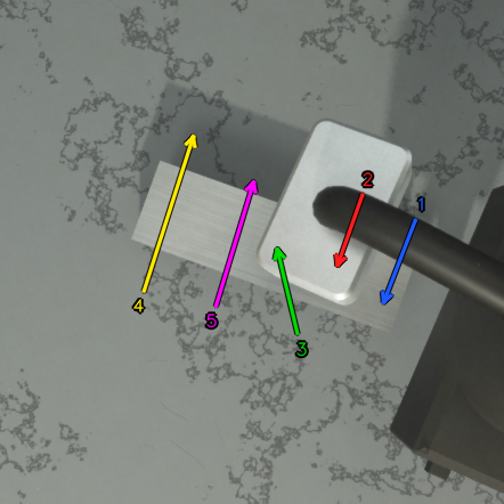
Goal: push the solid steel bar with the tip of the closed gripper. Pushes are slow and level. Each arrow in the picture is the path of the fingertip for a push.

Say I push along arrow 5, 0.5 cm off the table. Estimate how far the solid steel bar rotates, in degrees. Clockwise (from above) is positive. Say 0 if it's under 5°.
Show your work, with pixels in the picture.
The push goes from (216, 305) to (253, 182).
In the picture, it goes mostly up.
The center of mass is at (272, 247).
The push's line passes left of the center of mass.
Pushing up, left of the center of mass, turns it clockwise.
Answer: 46
